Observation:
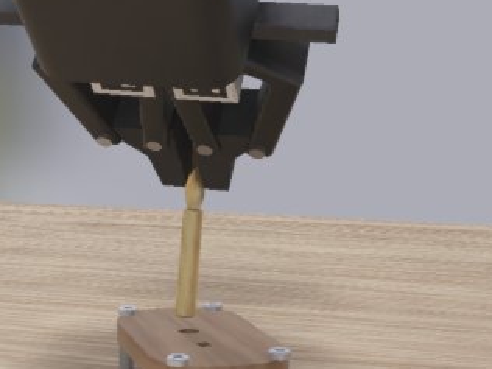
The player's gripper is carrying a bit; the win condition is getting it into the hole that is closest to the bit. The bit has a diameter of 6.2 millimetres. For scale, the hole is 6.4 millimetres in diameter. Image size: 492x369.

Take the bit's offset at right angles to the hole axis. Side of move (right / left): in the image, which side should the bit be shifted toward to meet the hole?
Right
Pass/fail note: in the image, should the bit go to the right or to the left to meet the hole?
To the right
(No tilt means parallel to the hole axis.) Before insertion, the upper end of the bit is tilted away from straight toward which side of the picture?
Right
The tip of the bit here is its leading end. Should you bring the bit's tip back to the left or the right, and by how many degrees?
The right, 3.6°
